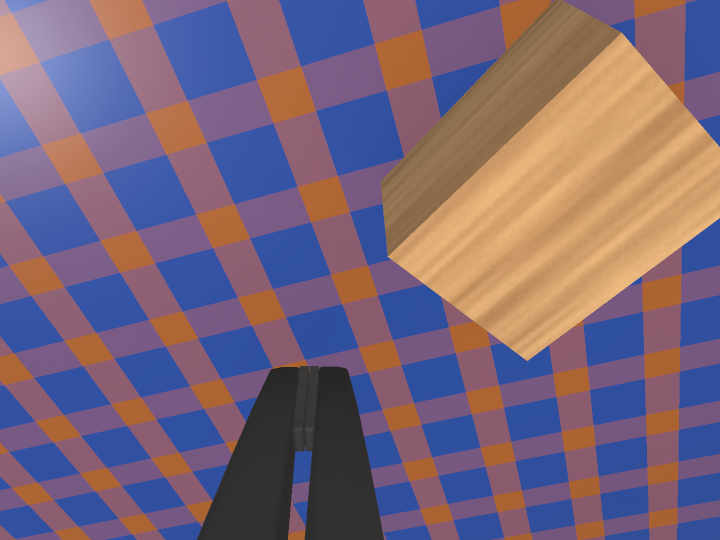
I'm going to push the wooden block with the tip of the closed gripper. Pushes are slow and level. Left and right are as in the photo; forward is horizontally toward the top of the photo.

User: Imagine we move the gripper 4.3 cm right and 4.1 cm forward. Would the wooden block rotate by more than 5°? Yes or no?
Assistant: Yes
